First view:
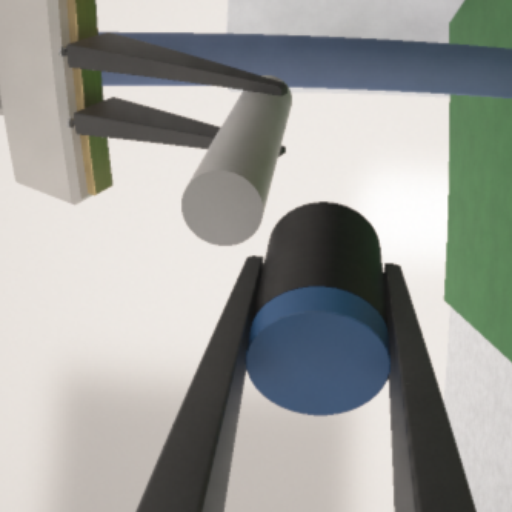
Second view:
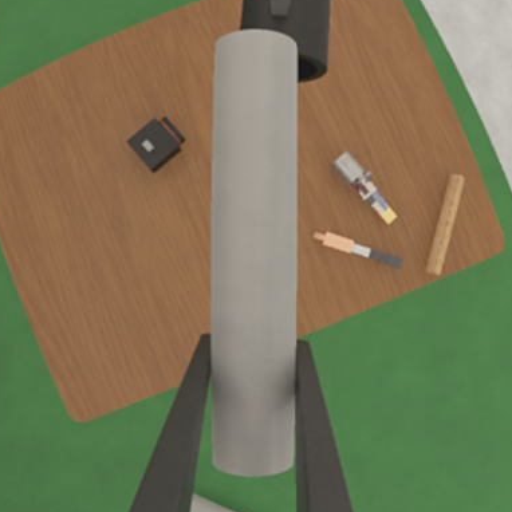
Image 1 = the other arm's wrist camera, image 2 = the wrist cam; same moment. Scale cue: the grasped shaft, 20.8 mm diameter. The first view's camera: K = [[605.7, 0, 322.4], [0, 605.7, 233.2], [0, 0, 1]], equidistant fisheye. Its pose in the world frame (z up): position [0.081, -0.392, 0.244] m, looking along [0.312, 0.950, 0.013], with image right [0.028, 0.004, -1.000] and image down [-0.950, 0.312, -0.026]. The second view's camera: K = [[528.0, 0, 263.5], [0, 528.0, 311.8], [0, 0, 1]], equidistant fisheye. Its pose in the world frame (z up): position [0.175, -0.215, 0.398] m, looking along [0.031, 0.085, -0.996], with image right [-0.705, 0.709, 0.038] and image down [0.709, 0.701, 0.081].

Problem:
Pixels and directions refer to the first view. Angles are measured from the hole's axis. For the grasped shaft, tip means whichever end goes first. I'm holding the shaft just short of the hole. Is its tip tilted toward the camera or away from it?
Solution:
Toward the camera.

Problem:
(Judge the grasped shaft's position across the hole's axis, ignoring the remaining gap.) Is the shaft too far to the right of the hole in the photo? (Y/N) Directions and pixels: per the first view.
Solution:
N

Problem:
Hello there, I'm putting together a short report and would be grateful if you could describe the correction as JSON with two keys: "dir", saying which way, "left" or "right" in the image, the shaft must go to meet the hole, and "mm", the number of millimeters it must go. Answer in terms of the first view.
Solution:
{"dir": "right", "mm": 27}

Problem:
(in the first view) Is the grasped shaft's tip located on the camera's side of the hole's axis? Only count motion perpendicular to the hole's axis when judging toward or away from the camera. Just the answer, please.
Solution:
yes

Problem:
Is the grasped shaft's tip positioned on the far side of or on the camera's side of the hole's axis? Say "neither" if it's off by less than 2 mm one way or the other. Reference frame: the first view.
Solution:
camera's side
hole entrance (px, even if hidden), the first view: [324, 250]
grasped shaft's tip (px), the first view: [221, 209]
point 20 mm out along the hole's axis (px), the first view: [326, 211]
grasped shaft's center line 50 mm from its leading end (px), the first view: [248, 143]
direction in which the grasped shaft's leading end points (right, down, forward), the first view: [-0.02, 0.46, -0.89]
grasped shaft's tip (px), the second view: [255, 46]
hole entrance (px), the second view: [282, 68]
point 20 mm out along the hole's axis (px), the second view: [277, 129]
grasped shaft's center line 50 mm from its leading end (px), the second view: [253, 239]
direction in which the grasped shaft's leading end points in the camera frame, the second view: [0.01, -1.00, -0.08]
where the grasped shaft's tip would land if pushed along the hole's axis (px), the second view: [257, 31]
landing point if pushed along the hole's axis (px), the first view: [218, 218]

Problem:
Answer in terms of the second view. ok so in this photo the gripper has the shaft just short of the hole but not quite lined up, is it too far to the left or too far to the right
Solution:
too far to the left

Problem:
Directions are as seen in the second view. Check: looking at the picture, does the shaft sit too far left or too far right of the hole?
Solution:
Too far left

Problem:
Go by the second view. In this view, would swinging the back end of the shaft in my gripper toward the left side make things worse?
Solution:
No
